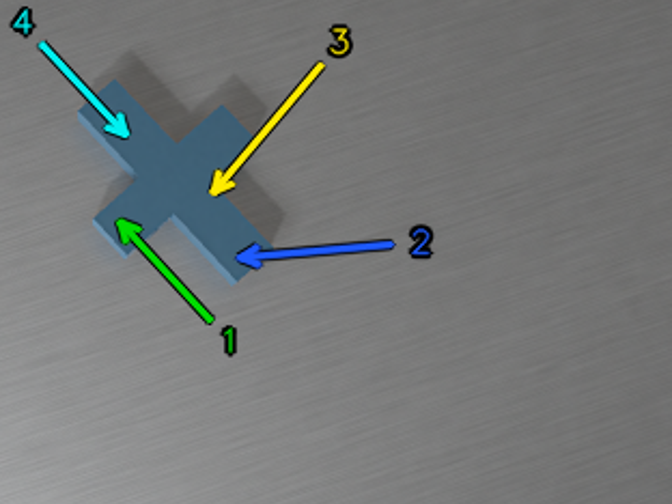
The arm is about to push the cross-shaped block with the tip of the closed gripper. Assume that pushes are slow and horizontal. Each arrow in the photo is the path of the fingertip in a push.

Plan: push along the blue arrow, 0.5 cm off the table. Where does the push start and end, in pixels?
From (390, 244) to (240, 257)

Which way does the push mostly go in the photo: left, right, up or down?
left

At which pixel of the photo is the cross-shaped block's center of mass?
(173, 182)

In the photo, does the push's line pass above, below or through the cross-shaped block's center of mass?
Below it

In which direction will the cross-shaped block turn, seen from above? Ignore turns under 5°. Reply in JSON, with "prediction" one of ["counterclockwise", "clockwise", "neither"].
{"prediction": "clockwise"}
